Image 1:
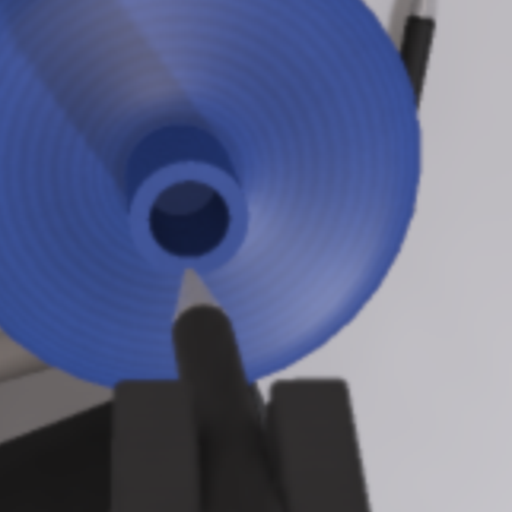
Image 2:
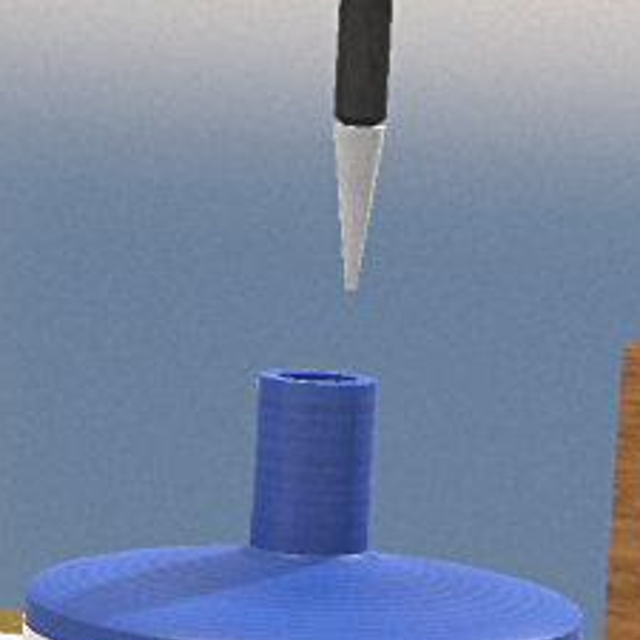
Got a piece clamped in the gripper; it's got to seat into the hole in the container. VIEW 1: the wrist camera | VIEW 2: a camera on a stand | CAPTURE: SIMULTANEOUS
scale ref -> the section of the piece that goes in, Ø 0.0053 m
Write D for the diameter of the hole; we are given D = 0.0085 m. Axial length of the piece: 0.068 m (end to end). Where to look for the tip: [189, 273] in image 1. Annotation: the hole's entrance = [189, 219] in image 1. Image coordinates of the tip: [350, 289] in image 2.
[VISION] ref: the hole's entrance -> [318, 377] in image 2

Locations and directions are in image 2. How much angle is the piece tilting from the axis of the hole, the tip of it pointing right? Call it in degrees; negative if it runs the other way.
0
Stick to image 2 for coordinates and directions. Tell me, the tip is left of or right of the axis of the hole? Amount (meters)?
0.003 m right
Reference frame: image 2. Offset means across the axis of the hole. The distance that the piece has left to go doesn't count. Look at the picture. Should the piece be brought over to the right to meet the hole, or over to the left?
left
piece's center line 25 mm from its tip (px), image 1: [208, 361]
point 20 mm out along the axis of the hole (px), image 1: [203, 278]
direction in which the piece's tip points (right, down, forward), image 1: [-0.01, -0.17, 0.99]
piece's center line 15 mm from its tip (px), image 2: [358, 144]
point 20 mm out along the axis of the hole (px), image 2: [328, 185]
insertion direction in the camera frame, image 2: [-0.07, 0.99, 0.14]
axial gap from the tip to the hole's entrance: 0.009 m
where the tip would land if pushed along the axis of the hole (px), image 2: [345, 379]
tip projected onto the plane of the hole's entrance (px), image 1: [183, 245]
